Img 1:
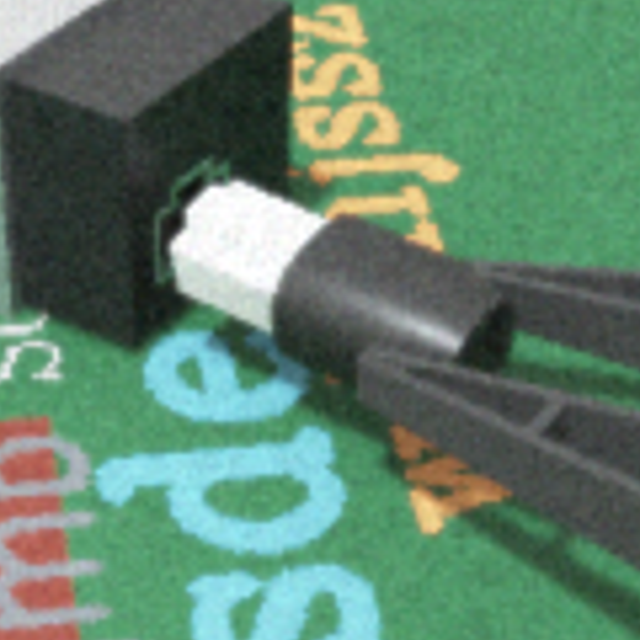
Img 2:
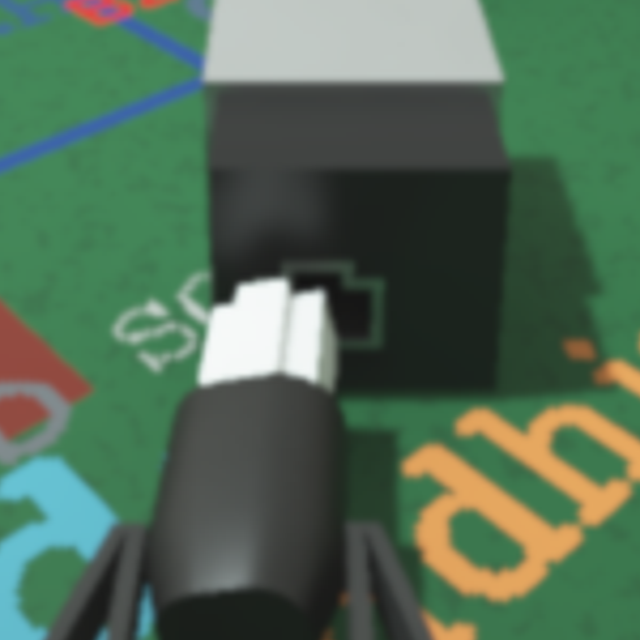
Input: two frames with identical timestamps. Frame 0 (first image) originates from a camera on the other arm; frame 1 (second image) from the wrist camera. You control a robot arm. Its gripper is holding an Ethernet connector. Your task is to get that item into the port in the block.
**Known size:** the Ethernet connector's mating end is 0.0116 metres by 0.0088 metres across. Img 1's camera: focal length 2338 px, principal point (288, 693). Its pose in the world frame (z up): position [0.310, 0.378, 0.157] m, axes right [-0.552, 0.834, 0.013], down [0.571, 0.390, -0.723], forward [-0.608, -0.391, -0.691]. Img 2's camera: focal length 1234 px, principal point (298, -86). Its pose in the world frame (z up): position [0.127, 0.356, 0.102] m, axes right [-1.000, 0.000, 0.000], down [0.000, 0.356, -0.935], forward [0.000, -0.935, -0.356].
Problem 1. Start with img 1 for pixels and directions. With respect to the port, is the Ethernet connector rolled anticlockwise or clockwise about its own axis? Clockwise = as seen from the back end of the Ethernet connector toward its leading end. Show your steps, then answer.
Across its leading end, its midline runs from (173, 268) to (237, 203)
Matched to the port, that would run from (172, 258) to (238, 213)
So it's rolled about 14° anticlockwise
So: anticlockwise

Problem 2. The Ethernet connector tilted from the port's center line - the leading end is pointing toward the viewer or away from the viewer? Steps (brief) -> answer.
If it were straight, the Ethernet connector would be seen about 61° from end-on
It's seen about 58° from end-on
Its back end leans 61 - 58 = 3° toward the viewer, so its leading end points away from the viewer
So: away

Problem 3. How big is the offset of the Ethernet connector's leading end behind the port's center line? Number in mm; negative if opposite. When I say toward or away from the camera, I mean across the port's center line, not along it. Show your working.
Img 1: leading end at (205, 235), port at (192, 223)
Img 2: leading end at (275, 324), port at (317, 313)
Let g be the gap along the axis, d the offset away from img 1's camera, and s the offset downward in img 1
s ≈ 0.7 mm
In img 1 it looks 1.8 mm out along the axis: 0.87 g + 0.49 d = 1.8
In img 2 it looks -4.4 mm across the axis (right is positive): 0.77 d - 0.63 s = -4.4
Solving: g = 5.0 mm, d = -5.1 mm
So: -5.1
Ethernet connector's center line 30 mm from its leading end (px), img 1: (427, 334)
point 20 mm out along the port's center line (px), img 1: (340, 280)
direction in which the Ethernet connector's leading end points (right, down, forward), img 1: [-0.79, -0.43, 0.43]
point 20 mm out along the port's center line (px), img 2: (320, 452)
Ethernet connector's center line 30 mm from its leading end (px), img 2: (244, 565)
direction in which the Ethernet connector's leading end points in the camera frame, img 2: [0.07, -0.36, 0.93]
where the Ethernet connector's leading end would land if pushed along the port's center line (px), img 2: (276, 294)
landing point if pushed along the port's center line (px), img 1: (168, 221)
